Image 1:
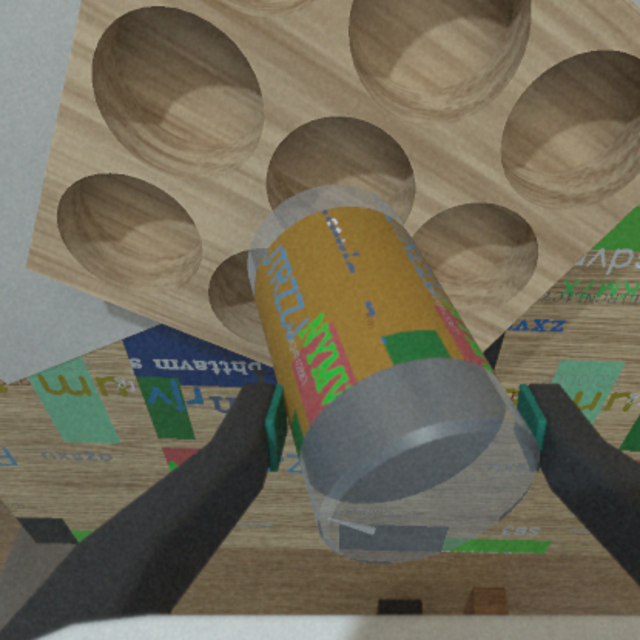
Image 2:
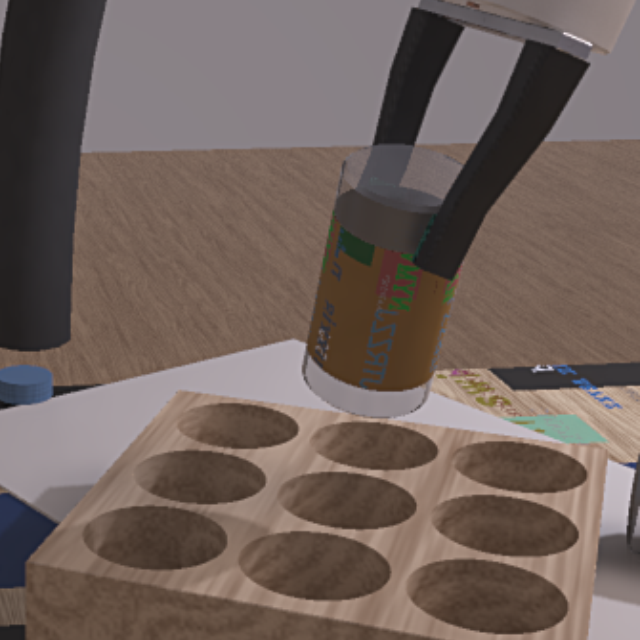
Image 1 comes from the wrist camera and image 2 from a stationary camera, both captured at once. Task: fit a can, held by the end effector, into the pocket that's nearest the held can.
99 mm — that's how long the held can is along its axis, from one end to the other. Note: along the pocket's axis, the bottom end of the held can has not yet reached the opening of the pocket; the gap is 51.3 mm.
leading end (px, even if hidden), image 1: (327, 258)
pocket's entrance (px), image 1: (341, 192)
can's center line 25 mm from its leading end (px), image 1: (347, 304)
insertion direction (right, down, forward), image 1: [0.00, -0.77, 0.64]
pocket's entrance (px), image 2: (346, 499)
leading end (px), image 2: (364, 382)
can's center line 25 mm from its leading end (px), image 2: (375, 332)
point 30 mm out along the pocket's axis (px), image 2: (350, 433)
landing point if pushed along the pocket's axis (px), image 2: (357, 496)
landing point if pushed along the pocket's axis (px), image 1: (333, 177)

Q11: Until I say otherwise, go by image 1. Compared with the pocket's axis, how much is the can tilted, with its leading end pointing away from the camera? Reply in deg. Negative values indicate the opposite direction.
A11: 3

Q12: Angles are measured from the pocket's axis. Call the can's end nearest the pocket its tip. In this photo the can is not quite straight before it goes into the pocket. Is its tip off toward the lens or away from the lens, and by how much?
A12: Away from the lens, 3°

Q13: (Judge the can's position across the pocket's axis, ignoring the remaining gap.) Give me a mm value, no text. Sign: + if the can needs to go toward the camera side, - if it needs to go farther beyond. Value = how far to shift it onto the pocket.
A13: -6

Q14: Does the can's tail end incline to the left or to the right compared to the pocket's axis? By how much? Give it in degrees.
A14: 16° right

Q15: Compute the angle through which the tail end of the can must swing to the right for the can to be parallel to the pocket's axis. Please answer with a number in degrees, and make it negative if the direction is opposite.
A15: -16

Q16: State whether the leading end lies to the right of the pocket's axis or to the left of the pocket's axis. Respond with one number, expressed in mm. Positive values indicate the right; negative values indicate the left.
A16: -3

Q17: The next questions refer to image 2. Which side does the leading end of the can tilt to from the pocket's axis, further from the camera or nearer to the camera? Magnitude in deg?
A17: 15° further

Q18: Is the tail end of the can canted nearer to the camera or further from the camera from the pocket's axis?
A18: nearer
